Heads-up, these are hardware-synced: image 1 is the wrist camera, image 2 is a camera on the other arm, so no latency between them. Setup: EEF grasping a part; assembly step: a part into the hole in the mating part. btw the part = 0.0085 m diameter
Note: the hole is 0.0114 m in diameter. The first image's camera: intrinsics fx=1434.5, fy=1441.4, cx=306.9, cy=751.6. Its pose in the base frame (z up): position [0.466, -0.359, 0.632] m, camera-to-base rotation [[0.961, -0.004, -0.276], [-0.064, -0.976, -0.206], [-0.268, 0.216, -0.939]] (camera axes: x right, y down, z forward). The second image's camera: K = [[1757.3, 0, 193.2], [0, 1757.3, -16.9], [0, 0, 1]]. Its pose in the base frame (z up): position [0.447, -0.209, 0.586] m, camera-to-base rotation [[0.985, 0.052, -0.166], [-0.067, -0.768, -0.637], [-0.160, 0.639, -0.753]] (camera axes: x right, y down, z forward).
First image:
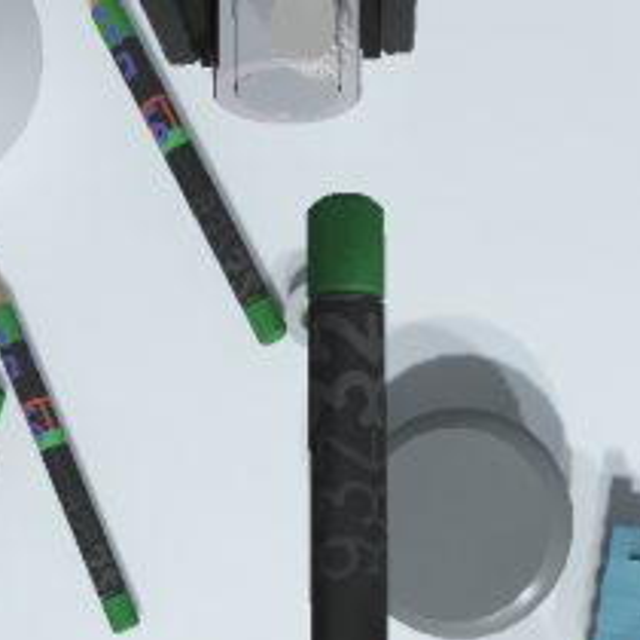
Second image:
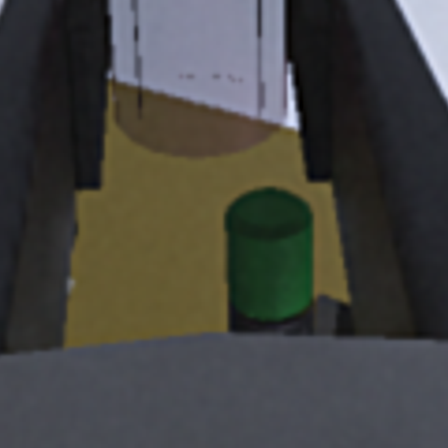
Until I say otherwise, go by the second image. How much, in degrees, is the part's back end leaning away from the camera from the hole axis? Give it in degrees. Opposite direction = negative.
-1

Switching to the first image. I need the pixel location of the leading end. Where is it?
[345, 204]

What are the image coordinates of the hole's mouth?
[287, 93]

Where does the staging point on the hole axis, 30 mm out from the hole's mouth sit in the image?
[289, 372]

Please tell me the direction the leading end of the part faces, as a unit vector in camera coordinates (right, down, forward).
[-0.01, -1.00, 0.01]

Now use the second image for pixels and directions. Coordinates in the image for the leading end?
[268, 206]

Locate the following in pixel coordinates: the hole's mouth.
[200, 109]

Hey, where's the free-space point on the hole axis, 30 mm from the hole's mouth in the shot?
[210, 362]

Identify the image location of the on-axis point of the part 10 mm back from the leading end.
[270, 290]

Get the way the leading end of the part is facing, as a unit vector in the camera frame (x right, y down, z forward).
[-0.04, -0.89, -0.46]

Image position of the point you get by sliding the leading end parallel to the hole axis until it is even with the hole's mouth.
[266, 101]

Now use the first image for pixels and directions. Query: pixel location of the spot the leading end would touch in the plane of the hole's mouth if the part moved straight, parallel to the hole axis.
[344, 93]
